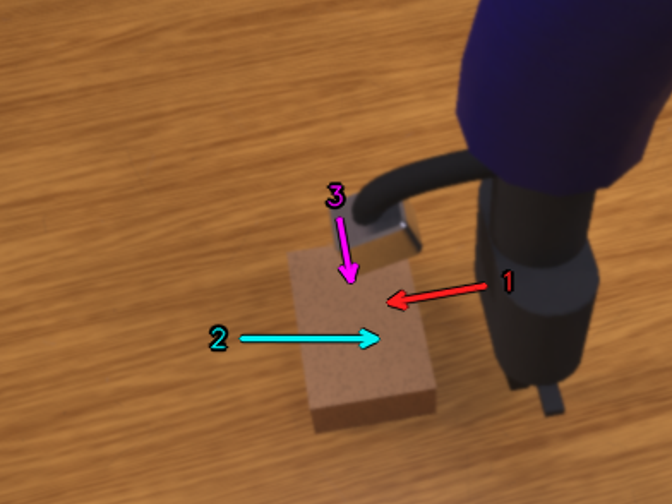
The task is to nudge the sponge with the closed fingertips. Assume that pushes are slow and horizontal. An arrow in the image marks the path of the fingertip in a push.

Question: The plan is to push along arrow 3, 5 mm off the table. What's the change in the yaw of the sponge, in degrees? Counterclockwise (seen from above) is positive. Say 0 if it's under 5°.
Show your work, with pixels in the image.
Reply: The push goes from [339, 219] to [350, 280].
In the image, it goes mostly down.
The center of mass is at [360, 331]. Projected to the push's height, it's at [361, 340].
The push's line passes through the center of mass.
Pushing down, through the center of mass, slides it with almost no turn.
Answer: 0
